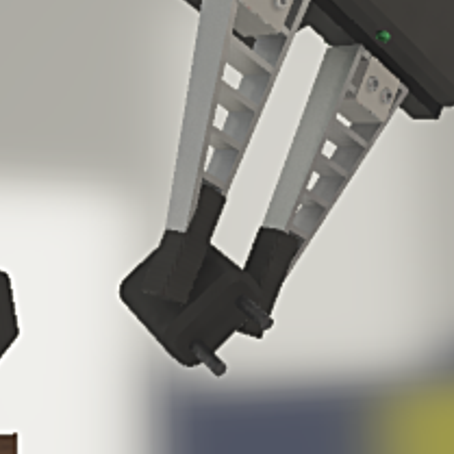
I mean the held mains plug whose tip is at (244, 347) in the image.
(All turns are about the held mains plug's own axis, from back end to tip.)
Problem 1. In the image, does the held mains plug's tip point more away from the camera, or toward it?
toward

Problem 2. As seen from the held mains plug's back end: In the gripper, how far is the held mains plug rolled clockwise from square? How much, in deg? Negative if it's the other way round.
-18

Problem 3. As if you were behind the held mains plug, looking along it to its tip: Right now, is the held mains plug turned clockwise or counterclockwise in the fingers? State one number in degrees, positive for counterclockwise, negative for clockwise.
18

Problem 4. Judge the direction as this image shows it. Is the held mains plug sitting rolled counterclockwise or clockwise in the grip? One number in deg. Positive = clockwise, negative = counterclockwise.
18
